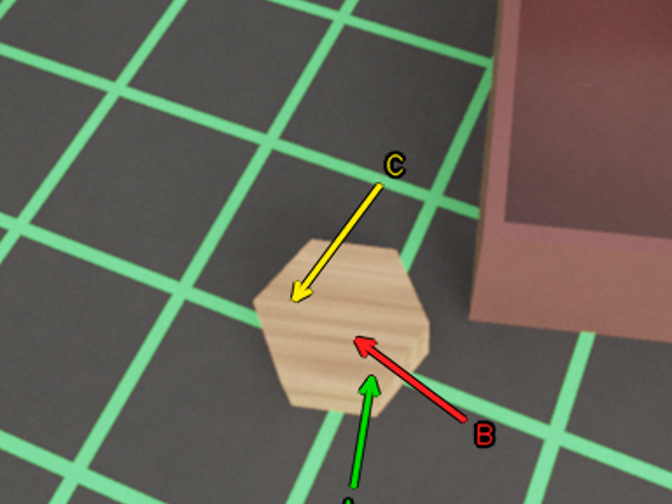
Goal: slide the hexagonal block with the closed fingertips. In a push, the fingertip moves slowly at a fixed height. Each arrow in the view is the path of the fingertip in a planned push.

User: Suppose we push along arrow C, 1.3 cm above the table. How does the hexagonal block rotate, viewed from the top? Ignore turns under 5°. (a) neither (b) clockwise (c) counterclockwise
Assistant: c
